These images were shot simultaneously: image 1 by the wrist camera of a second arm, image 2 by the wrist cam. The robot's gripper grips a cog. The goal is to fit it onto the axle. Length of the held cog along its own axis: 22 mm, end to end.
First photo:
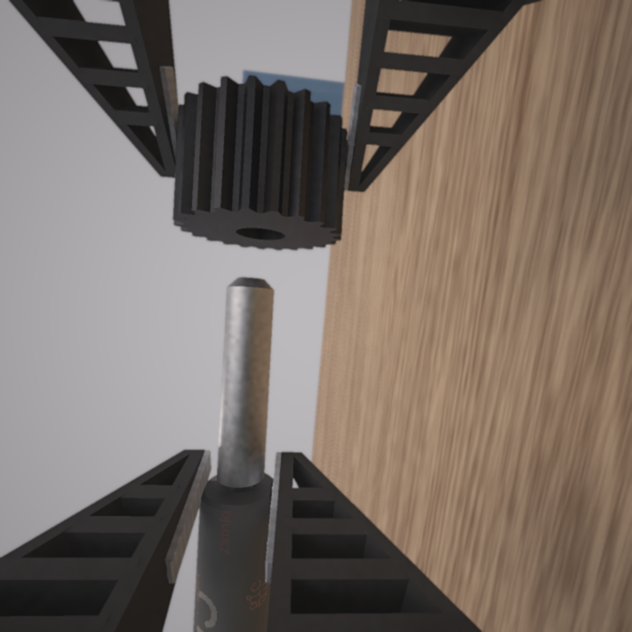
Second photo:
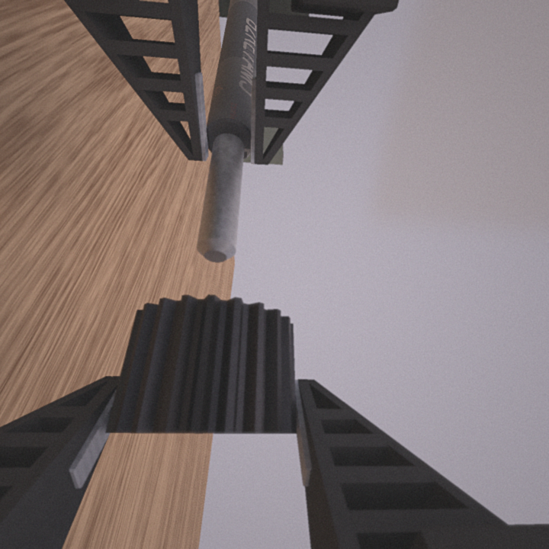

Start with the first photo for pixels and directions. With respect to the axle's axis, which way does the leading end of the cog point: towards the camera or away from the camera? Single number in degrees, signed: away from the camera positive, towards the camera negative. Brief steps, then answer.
Leading end at (260, 234)
20 mm back along its center line: (265, 142)
If it were straight, that would be at (265, 142)
The difference has a component of 0.0 px away from the camera
At about 2.32 px/mm, that's 0.0 / 2.32 = 0.0 mm
Its tail end leans asin(0.0 / 20) = 0° that way
=> 0
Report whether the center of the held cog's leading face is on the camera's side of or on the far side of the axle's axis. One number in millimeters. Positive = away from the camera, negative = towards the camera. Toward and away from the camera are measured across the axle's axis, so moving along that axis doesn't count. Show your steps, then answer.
The first photo: leading end at (260, 234), axle at (251, 278)
The second photo: leading end at (217, 326), axle at (215, 256)
Let g be the gap along the axis, d the offset away from the first photo's camera, and s the offset to the right in the first photo
s ≈ 1.4 mm
In the first photo it looks 9.8 mm out along the axis: 1.0 g - 0.09 d = 9.8
In the second photo it looks 16.1 mm out along the axis: 0.85 g + 0.5 d + 0.15 s = 16.1
Solving: g = 11.0 mm, d = 13.1 mm
=> 13.1
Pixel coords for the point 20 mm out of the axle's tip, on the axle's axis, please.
(257, 167)
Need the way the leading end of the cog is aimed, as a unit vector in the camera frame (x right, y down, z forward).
[-0.05, 1.00, 0.01]
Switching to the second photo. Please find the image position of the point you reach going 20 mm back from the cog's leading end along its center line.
(207, 422)
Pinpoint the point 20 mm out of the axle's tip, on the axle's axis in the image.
(203, 351)
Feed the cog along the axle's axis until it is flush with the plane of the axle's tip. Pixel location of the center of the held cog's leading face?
(221, 284)
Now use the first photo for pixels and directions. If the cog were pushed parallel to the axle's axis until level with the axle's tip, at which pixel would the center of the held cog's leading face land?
(258, 284)
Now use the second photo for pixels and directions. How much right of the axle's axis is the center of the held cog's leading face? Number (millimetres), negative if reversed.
2.1
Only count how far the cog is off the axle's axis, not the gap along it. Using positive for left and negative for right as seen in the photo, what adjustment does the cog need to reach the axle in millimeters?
+2.1 mm
